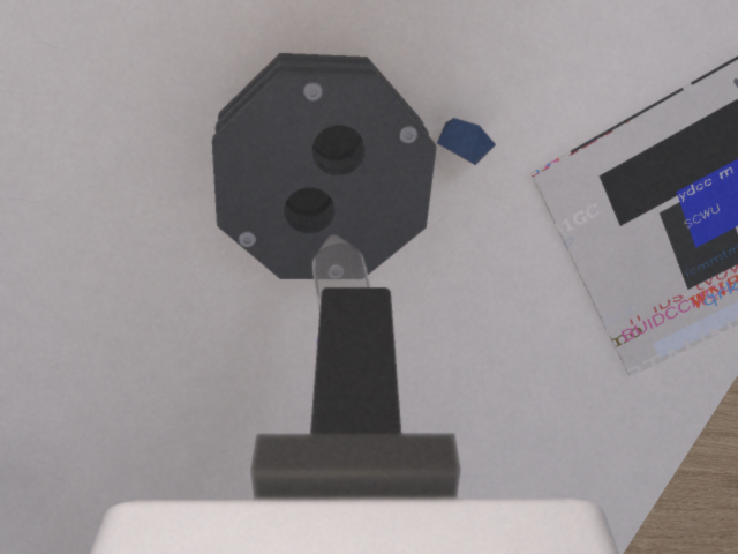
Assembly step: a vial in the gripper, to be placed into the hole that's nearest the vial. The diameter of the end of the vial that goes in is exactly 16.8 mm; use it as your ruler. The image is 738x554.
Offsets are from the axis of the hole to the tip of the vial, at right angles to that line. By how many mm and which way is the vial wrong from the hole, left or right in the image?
7.3 mm right

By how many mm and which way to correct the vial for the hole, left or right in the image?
7.3 mm left

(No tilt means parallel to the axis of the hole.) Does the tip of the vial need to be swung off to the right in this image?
Yes.

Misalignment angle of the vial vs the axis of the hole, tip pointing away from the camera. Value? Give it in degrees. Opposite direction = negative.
-4.2

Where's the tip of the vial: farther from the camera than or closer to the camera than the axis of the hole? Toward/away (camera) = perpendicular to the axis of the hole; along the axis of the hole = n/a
Closer

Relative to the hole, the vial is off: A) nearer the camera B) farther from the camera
A
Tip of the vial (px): (333, 240)
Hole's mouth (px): (309, 210)
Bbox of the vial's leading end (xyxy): [327, 234, 339, 245]
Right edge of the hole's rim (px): (334, 208)
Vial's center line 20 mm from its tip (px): (340, 273)
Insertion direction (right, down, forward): [-0.11, -0.52, 0.85]
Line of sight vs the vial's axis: 32.9°
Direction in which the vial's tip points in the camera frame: [-0.15, -0.58, 0.80]

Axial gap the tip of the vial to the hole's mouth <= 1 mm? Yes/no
No
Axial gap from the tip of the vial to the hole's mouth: 29.1 mm
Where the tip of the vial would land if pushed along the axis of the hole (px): (328, 203)
